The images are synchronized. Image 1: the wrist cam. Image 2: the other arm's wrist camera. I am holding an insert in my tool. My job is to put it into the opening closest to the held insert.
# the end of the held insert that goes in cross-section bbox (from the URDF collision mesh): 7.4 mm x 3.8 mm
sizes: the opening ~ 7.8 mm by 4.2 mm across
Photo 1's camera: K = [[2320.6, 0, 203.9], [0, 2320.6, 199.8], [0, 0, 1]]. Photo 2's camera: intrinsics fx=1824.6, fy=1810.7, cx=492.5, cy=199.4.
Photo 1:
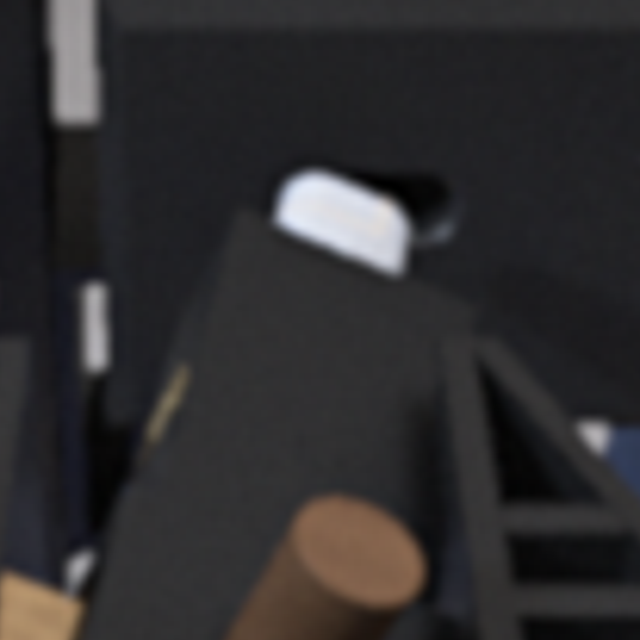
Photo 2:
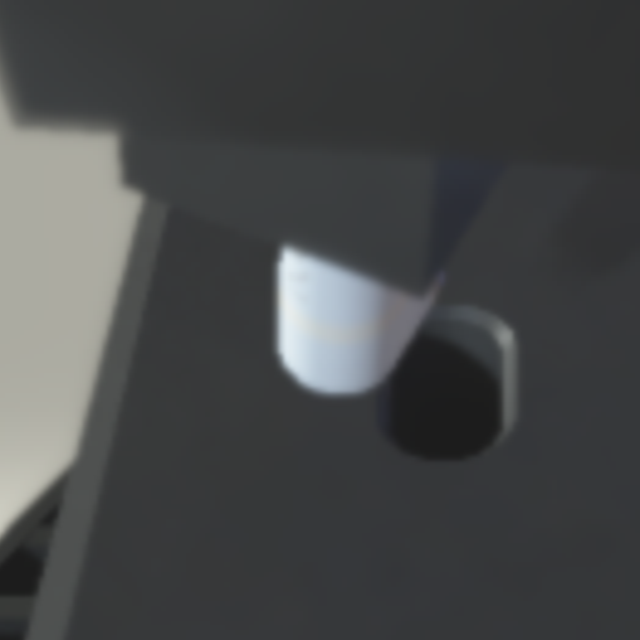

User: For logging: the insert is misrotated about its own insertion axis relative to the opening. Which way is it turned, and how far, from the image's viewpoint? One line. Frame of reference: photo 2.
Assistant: clockwise 22.6 degrees
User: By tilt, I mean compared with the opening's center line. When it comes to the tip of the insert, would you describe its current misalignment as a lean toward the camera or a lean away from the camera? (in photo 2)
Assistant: Away
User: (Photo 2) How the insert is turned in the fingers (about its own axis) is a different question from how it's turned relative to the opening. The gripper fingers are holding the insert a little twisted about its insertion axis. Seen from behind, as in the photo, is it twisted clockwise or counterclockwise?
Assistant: Clockwise
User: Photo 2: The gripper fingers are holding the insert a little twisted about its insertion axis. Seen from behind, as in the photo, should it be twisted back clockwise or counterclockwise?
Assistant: Counterclockwise
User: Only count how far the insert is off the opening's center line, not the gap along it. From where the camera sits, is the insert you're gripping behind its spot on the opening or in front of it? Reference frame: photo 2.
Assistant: In front
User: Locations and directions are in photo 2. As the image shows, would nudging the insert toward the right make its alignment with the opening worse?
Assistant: No
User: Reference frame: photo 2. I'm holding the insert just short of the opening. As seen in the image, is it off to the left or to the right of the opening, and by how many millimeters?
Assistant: To the left, 2.9 mm
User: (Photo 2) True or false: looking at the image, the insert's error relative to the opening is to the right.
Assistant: False
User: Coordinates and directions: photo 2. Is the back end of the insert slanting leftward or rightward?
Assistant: It slants rightward.
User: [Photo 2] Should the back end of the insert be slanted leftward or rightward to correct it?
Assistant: It should be slanted leftward.
